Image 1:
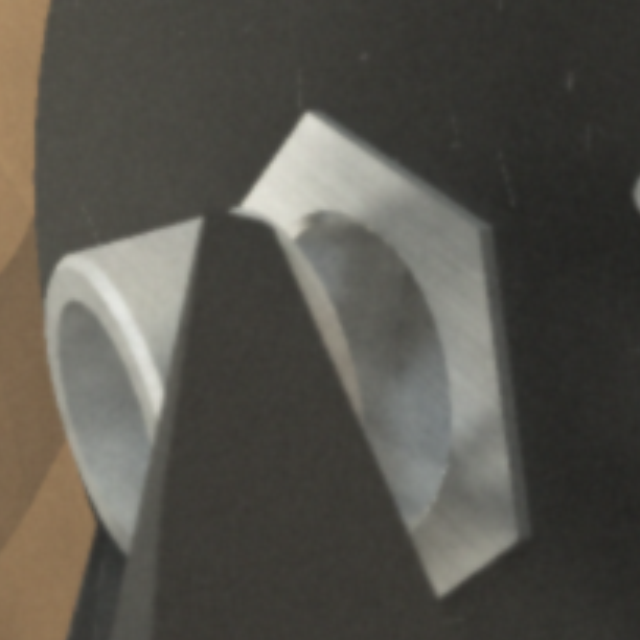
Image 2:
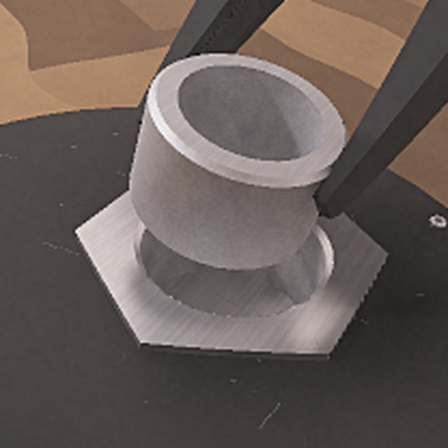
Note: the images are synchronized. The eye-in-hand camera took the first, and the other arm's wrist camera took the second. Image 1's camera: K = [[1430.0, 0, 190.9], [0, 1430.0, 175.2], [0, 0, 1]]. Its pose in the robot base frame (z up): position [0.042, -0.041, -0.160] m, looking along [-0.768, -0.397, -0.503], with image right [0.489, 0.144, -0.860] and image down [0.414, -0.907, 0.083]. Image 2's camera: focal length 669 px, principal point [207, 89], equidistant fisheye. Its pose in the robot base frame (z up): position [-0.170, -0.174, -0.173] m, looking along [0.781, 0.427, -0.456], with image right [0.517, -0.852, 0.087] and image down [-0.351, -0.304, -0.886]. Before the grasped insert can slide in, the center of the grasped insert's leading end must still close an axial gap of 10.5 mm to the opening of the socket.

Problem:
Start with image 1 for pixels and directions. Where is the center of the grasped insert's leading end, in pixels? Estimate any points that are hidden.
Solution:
[277, 360]

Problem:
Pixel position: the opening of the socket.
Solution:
[340, 376]

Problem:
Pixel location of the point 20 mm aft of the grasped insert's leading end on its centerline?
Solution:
[123, 412]

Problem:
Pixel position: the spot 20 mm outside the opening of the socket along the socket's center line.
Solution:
[201, 403]

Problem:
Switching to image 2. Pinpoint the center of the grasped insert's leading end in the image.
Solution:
[222, 196]

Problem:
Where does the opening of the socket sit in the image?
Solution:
[234, 245]

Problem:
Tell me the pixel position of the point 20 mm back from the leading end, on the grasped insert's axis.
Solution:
[249, 119]

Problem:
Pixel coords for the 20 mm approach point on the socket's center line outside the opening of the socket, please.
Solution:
[246, 165]

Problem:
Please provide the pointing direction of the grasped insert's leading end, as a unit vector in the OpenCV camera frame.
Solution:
[-0.23, 0.79, 0.56]

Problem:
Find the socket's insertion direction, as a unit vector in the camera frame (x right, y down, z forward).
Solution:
[-0.09, 0.89, 0.46]

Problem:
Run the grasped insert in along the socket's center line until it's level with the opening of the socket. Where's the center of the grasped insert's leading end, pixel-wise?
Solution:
[217, 236]

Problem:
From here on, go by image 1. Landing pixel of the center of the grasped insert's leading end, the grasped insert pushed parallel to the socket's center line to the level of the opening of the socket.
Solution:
[349, 348]

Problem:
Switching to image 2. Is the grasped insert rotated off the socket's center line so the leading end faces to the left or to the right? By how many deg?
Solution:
Left, 9°

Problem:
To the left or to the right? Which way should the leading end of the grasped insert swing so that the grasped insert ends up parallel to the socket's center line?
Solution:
Right

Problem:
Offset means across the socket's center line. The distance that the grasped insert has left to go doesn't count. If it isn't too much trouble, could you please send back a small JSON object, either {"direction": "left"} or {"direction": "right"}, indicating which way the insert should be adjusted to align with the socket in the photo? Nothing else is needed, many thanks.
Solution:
{"direction": "right"}

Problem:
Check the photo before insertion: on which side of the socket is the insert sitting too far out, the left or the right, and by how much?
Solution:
The left, 3.8 mm

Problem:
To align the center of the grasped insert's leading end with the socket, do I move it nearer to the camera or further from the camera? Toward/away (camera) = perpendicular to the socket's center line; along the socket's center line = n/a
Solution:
Nearer

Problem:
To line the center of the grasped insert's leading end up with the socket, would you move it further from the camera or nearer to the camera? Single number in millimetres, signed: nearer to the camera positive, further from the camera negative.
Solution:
2.3

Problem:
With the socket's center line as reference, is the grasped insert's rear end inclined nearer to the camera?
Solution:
Yes

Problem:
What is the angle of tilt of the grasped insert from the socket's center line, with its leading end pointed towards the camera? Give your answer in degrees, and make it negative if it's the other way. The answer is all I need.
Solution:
-7

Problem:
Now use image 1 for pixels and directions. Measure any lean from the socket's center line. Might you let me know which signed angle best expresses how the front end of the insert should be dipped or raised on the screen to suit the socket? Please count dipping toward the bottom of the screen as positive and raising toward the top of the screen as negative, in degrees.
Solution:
+7°

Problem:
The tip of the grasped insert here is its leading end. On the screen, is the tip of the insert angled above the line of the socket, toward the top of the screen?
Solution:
Yes
